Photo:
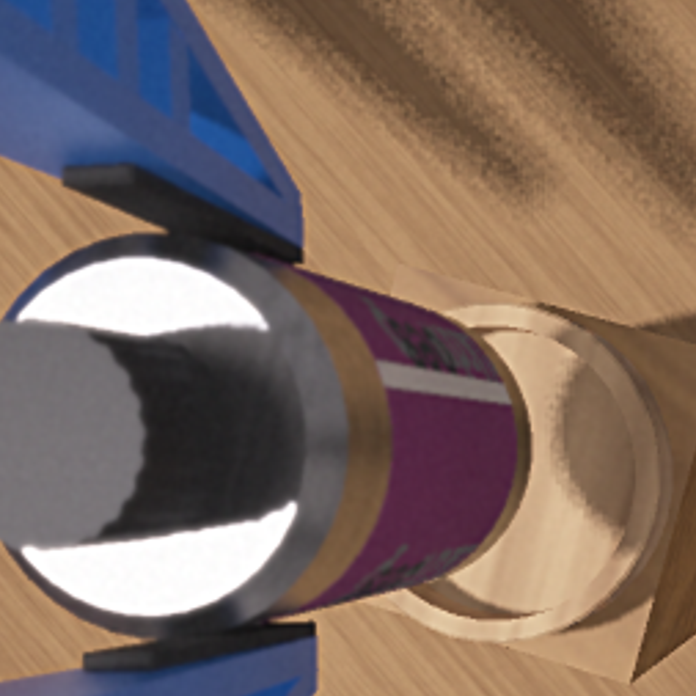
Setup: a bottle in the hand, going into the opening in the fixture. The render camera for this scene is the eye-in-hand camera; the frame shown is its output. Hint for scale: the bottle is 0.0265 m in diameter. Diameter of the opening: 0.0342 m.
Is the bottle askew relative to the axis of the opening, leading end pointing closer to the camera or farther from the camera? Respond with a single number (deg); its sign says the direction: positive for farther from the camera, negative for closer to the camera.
0
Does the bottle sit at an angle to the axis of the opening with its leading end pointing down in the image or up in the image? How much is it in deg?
0°
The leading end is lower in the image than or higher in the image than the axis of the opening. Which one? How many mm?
Higher, 2.9 mm
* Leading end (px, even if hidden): x=404, y=446
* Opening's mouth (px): x=491, y=474
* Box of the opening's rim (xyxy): [352, 326, 634, 619]
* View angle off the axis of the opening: 16°
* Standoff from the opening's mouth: 30.8 mm
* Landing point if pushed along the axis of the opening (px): x=490, y=449
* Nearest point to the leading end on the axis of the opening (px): x=404, y=476
